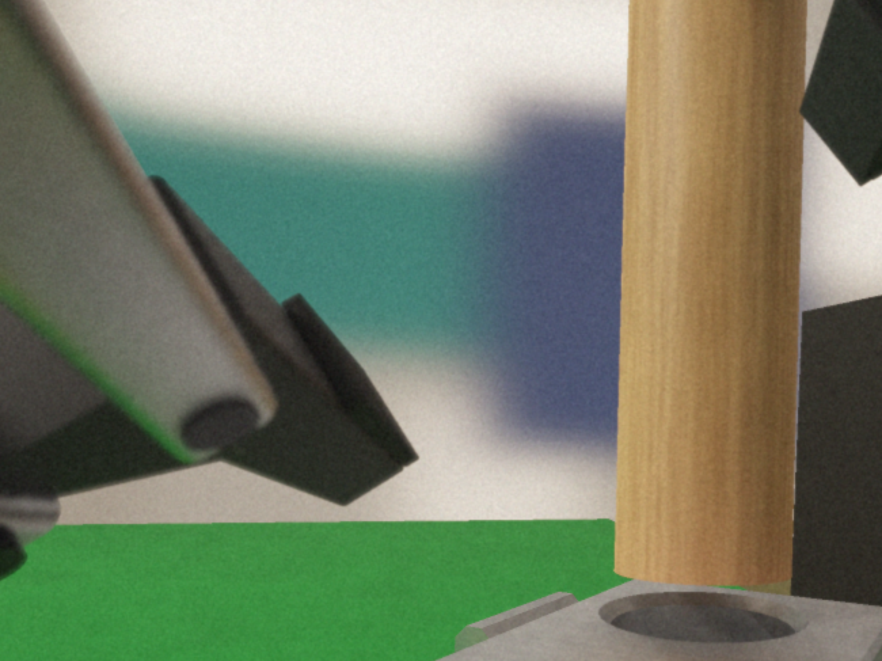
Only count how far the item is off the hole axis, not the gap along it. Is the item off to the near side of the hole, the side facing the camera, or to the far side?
far
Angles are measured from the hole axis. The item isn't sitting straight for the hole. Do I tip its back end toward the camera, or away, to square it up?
Toward
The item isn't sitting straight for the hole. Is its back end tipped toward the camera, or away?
Away
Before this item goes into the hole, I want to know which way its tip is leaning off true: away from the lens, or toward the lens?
Toward the lens
